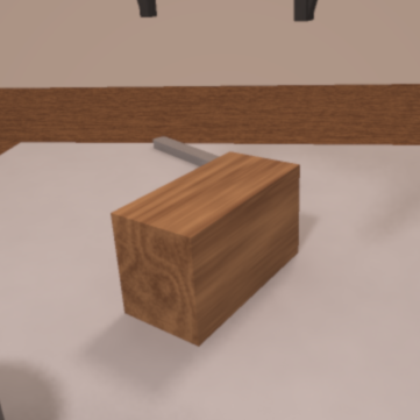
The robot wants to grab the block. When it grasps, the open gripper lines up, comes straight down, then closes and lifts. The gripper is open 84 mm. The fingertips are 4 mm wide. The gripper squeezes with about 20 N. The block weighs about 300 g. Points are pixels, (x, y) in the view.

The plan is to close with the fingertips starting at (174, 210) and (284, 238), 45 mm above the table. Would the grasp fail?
No
